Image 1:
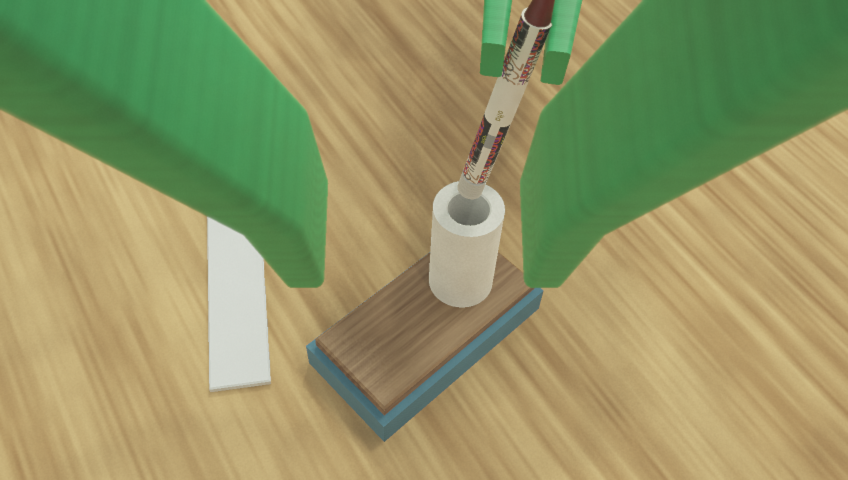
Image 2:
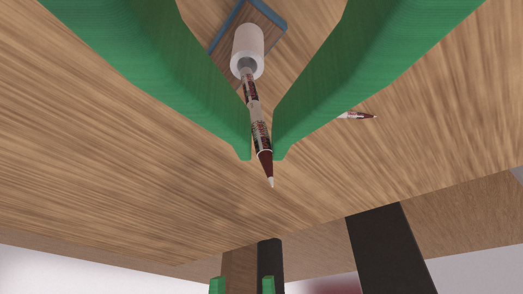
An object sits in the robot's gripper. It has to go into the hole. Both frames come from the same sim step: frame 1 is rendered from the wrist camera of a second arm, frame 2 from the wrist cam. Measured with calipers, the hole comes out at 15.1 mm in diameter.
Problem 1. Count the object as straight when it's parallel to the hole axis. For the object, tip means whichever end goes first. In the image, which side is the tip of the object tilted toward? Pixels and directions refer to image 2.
Left
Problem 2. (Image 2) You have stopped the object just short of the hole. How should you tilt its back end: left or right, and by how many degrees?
Left, 10°
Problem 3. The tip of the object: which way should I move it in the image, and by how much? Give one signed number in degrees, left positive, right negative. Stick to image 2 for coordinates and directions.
-10°
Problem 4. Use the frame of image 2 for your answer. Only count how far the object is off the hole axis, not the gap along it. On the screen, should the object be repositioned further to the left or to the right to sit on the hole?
It should be repositioned further to the right.
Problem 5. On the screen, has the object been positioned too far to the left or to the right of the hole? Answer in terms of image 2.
It has been positioned too far to the left.
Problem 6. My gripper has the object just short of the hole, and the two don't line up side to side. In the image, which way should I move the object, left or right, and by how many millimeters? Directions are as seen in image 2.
Right, 0.7 mm
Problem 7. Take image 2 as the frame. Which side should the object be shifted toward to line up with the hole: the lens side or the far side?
the far side
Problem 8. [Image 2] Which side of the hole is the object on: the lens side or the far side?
the lens side
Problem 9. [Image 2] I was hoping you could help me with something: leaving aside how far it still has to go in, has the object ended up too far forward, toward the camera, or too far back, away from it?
forward
